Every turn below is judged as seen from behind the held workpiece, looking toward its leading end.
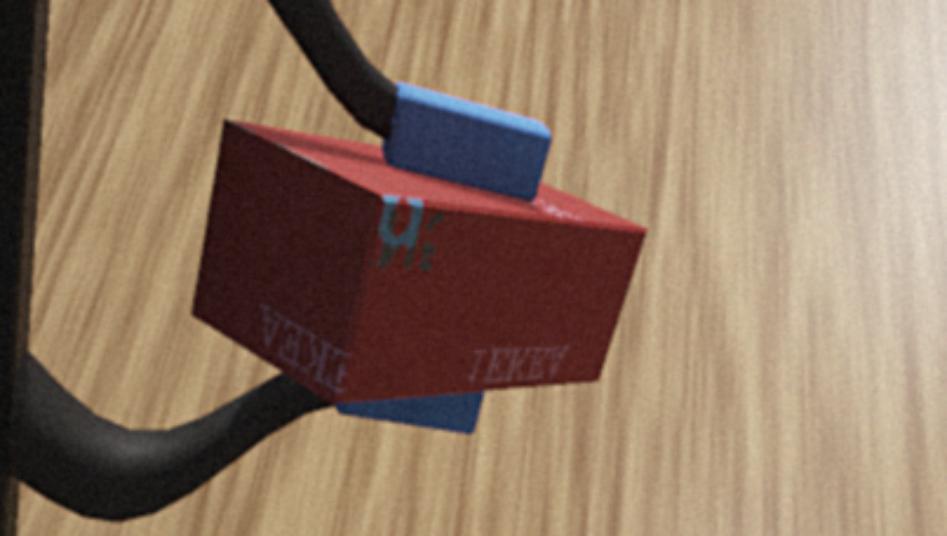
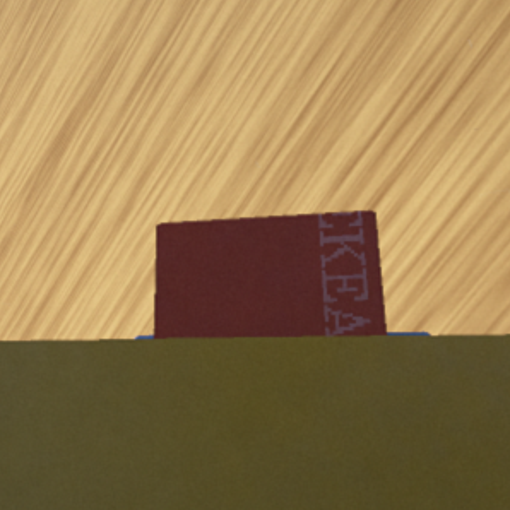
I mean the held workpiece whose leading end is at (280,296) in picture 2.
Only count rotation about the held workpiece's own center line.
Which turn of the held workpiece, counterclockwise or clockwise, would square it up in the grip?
clockwise
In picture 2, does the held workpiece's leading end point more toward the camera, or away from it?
away
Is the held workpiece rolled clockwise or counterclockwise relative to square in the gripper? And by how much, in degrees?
counterclockwise, 3 degrees
